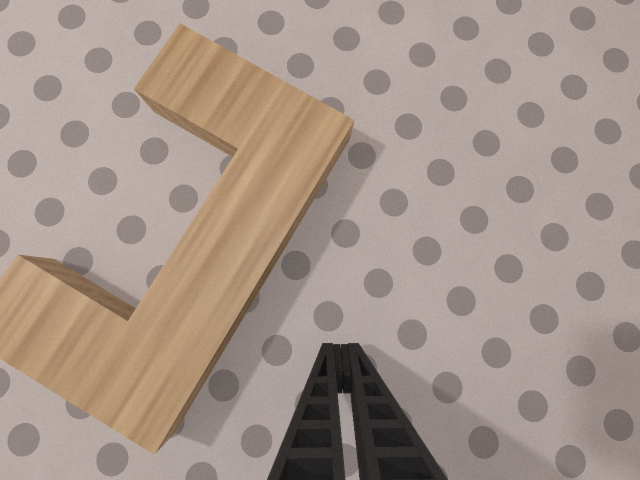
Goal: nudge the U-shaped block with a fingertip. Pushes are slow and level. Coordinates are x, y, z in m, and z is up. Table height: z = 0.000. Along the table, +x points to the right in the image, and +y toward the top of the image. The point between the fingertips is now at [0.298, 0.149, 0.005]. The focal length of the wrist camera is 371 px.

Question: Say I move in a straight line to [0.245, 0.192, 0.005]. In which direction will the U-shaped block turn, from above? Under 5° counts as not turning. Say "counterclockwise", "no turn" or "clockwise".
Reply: no turn

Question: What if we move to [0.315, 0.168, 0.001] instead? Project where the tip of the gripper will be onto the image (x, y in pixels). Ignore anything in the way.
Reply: [382, 295]

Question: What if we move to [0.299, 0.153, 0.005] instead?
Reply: [340, 341]
